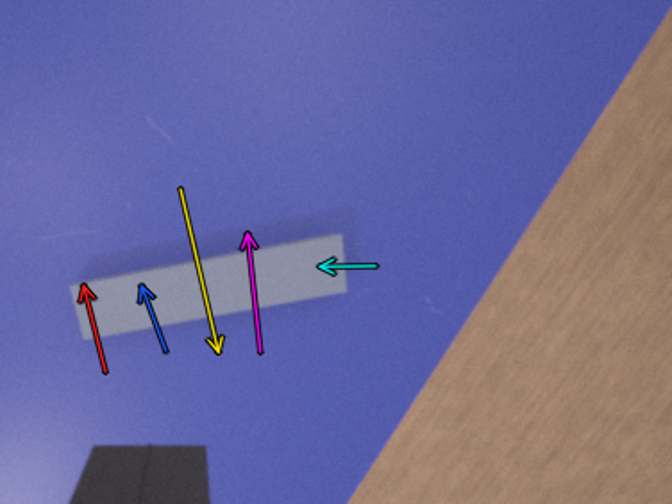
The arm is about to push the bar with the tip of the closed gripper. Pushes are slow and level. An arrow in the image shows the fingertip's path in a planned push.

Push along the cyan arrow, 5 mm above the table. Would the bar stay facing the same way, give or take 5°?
Yes
